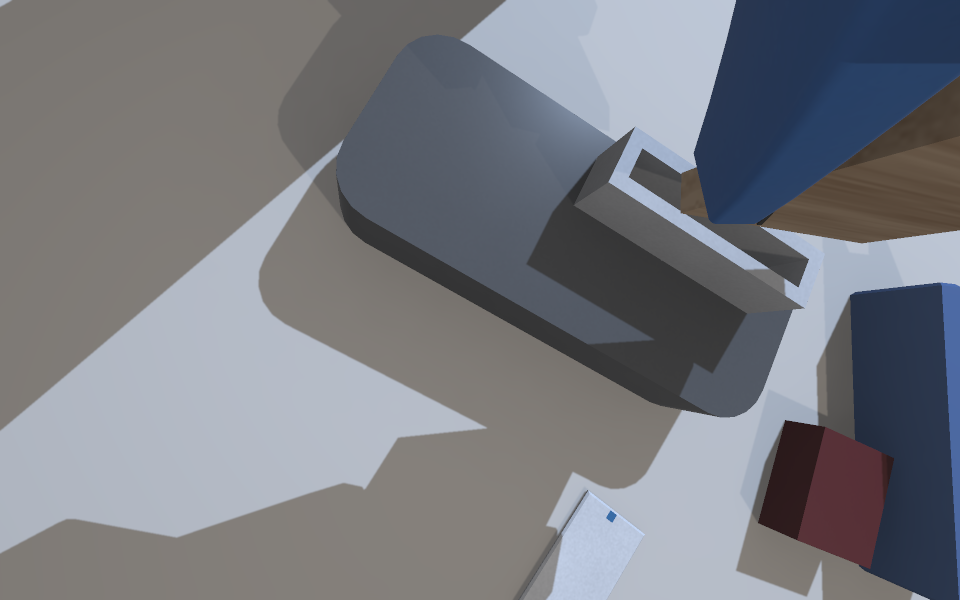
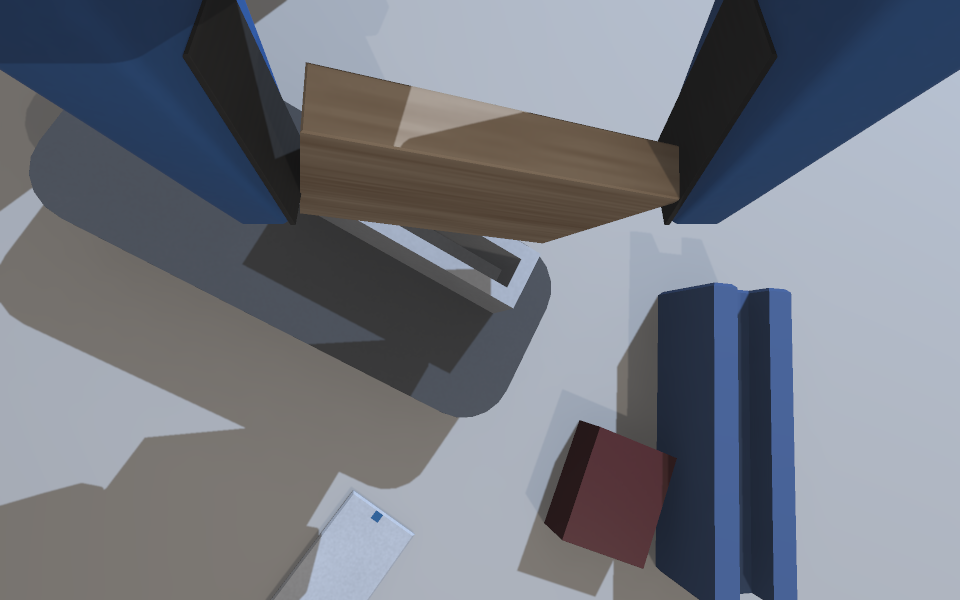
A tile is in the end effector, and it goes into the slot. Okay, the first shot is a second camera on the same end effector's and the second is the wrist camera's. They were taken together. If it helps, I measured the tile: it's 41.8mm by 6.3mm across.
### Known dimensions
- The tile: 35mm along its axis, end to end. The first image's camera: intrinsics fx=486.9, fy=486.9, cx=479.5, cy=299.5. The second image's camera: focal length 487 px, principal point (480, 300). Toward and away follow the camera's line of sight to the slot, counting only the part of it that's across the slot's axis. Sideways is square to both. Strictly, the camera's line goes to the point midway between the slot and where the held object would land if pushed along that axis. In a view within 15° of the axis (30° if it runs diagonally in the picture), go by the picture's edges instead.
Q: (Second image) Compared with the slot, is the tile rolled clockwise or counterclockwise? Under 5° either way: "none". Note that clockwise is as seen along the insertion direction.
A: counterclockwise
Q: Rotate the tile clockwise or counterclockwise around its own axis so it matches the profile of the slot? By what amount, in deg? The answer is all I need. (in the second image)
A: 25° clockwise
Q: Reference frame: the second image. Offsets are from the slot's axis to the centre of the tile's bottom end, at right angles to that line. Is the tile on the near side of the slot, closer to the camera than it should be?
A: Yes
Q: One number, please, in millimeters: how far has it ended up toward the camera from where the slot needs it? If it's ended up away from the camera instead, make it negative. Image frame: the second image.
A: +1.6 mm
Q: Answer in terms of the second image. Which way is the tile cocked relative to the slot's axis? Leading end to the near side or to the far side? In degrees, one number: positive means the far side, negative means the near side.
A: 0
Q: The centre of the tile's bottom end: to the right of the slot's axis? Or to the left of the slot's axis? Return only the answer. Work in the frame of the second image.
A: right
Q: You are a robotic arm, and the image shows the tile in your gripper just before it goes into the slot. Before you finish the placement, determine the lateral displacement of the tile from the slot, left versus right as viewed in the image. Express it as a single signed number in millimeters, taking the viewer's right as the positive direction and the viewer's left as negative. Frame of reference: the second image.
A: +0.9 mm
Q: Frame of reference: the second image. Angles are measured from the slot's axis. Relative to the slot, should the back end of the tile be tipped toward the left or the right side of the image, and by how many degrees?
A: Toward the left side, 7 degrees
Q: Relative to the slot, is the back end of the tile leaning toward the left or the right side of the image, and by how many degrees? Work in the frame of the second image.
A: Toward the right side, 7 degrees
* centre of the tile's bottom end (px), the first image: (778, 211)
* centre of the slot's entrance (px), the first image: (722, 220)
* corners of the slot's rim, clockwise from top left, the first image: (642, 148), (809, 259), (798, 287), (628, 177)
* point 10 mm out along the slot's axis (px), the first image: (764, 205)
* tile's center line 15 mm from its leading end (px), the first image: (876, 189)
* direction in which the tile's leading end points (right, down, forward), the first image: [-0.35, 0.04, 0.94]
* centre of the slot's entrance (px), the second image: (422, 220)
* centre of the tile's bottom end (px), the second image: (432, 211)
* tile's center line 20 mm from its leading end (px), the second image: (471, 179)
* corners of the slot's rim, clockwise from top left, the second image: (332, 148), (521, 259), (507, 287), (314, 177)
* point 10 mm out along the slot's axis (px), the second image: (429, 205)
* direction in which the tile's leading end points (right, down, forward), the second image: [-0.35, 0.04, 0.94]
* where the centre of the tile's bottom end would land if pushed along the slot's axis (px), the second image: (423, 229)
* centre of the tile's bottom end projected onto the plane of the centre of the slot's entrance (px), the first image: (723, 229)
